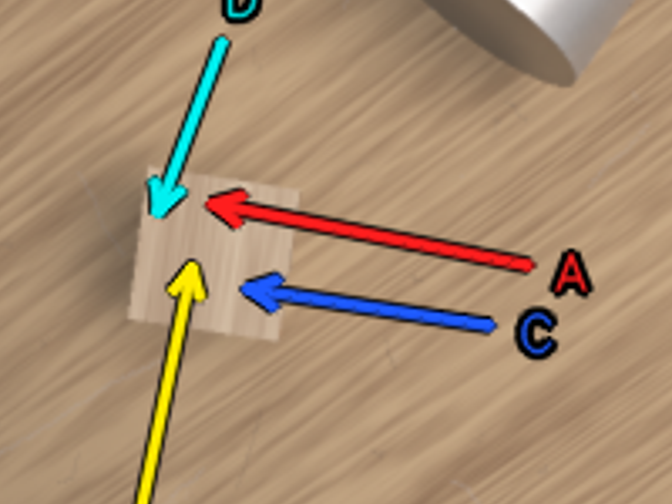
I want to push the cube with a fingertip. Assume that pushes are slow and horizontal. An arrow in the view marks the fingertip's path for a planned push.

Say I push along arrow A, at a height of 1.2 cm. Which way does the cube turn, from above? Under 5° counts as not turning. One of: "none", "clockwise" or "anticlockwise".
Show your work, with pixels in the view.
The push goes from [528, 265] to [213, 203].
In the view, it goes mostly left.
The center of mass is at [218, 255].
The push's line passes above the center of mass.
Pushing left, above the center of mass, turns it counterclockwise.
Answer: anticlockwise
